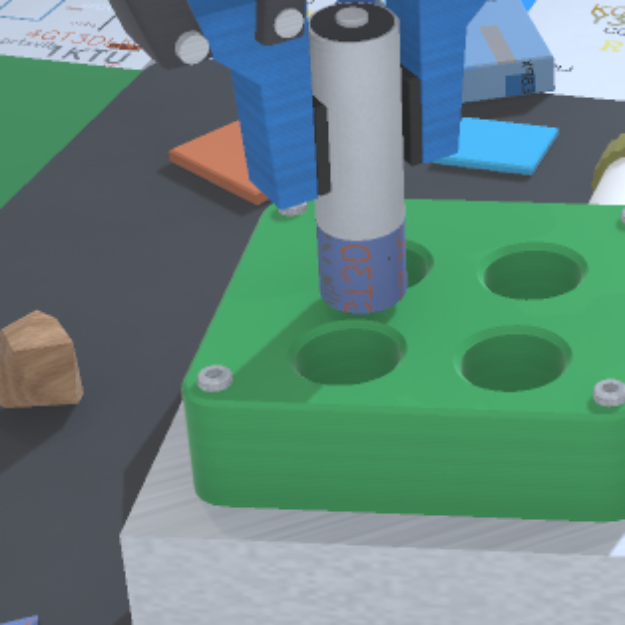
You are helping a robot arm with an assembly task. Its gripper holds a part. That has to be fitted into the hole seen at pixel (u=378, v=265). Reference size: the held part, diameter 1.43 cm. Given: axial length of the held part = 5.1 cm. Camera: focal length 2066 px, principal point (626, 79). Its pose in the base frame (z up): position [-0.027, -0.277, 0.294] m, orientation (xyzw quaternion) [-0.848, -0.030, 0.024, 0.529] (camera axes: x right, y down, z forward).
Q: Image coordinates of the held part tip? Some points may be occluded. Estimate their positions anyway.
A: (363, 290)
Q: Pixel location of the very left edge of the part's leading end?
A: (319, 293)
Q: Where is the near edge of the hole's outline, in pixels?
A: (380, 290)
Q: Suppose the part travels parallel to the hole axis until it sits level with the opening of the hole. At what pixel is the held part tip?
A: (364, 299)
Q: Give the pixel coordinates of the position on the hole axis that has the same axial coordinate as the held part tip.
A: (377, 256)
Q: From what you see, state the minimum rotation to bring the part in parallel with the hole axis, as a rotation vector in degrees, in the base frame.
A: [-3, -2, 0]
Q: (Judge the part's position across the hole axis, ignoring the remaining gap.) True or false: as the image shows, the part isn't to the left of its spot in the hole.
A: False
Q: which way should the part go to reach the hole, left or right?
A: right
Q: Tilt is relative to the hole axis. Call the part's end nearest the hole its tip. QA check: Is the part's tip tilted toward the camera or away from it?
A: The tip is tilted 3° away from the camera.
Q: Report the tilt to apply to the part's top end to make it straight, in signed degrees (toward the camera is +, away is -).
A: -3°
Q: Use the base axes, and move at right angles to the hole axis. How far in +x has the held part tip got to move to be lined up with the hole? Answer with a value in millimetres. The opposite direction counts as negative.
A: 0.3
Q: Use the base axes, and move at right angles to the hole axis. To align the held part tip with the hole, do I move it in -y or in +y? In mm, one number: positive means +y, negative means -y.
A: 11.0
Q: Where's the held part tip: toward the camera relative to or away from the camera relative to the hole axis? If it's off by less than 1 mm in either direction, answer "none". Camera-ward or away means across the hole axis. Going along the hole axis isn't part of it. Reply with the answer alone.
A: toward
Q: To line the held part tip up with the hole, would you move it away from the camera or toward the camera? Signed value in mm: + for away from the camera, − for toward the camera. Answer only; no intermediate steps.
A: 10.7
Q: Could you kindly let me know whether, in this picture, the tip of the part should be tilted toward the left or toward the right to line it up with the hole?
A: The tip should be tilted toward the right.
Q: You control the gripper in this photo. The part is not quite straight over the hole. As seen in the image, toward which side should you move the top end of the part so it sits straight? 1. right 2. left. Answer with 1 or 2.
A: 2
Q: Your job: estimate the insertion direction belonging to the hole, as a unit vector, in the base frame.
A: [0.00, 0.00, -1.00]
